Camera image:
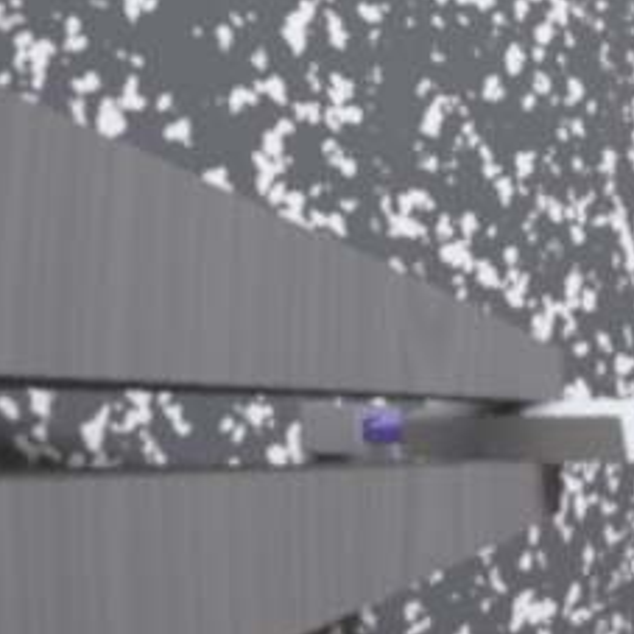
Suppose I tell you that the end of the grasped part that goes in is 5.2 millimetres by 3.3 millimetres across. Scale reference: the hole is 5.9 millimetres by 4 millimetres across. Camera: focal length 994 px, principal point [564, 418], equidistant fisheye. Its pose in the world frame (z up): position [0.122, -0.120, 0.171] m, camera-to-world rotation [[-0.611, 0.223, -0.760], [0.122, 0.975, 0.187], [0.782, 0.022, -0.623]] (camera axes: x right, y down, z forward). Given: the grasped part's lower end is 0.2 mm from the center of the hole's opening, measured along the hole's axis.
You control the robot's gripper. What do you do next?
Twist the grasped part 17° clockwise, as seen from its back end. Then push it straight in.

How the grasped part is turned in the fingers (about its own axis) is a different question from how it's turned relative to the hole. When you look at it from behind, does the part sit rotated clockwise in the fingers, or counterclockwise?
counterclockwise

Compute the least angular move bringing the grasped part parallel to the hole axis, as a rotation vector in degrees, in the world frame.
[-1, 1, 0]

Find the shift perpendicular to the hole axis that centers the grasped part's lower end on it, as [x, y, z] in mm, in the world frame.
[0.0, 0.0, 0.0]

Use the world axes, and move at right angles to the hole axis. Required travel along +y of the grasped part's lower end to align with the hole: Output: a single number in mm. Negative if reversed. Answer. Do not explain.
0.0
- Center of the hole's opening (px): [377, 430]
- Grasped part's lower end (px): [377, 430]
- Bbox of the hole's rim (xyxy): [362, 417, 391, 443]
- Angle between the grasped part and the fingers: 90°
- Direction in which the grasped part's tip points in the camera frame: [-0.78, 0.01, 0.62]
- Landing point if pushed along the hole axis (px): [377, 430]
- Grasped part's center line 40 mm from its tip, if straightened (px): [580, 439]
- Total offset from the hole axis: 0.0 mm
